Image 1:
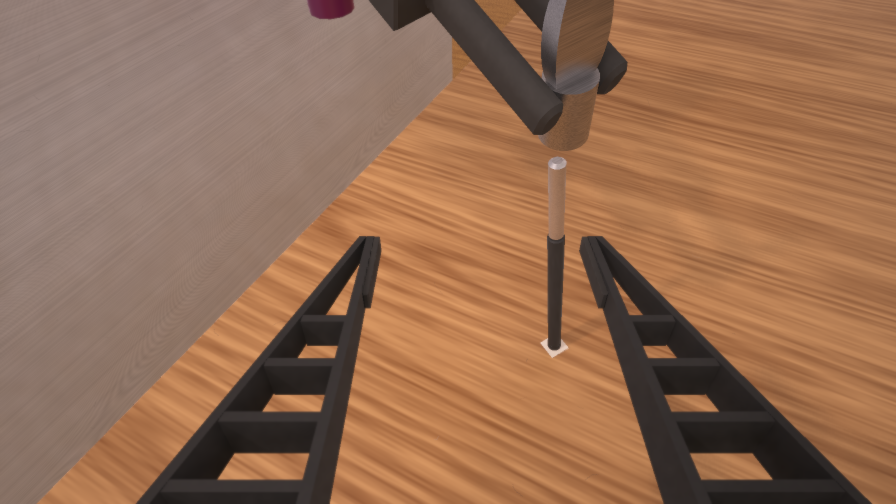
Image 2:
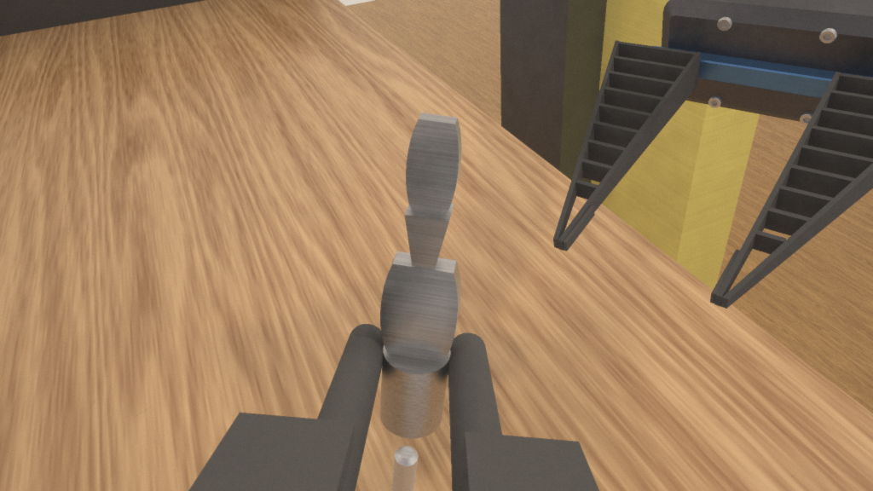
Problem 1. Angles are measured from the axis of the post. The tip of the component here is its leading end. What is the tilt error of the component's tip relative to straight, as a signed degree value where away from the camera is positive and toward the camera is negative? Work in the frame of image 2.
-5°

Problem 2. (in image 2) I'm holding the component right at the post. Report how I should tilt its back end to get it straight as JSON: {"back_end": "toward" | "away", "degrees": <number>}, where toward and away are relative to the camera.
{"back_end": "toward", "degrees": 5}

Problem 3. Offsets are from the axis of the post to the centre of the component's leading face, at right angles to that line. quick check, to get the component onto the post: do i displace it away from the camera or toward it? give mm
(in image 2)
toward the camera, 2.5 mm
